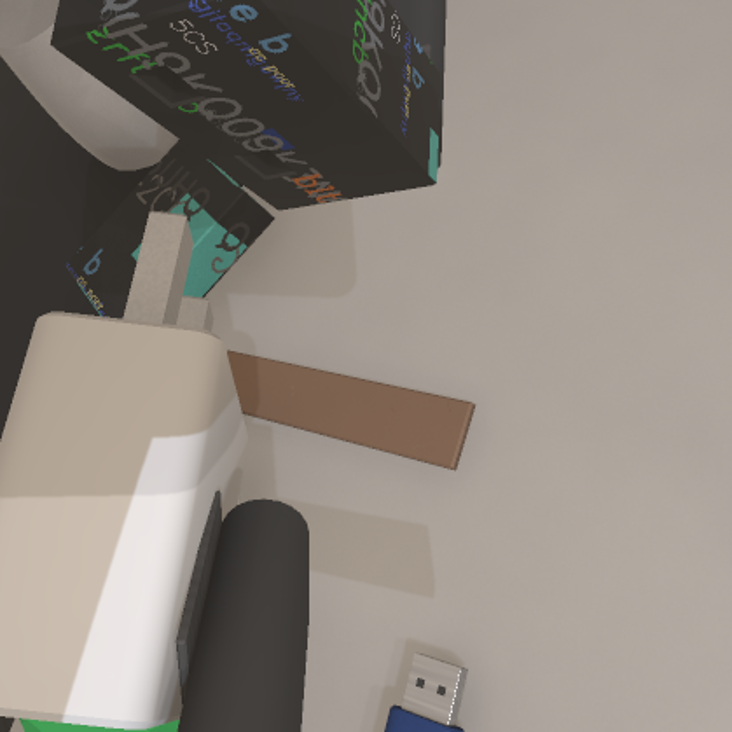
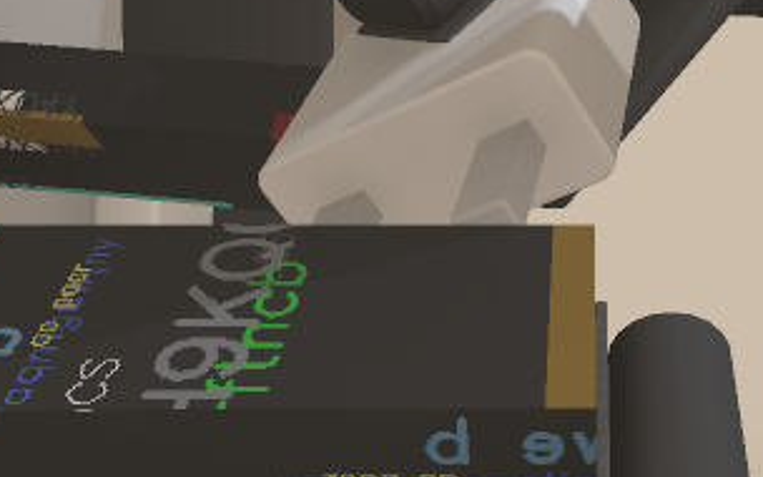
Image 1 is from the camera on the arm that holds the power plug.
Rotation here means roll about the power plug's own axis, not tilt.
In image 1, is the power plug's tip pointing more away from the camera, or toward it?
Away
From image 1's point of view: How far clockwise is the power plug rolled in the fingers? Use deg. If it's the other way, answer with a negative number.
2
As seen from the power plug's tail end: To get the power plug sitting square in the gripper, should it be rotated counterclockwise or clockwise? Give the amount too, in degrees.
Counterclockwise, 2°
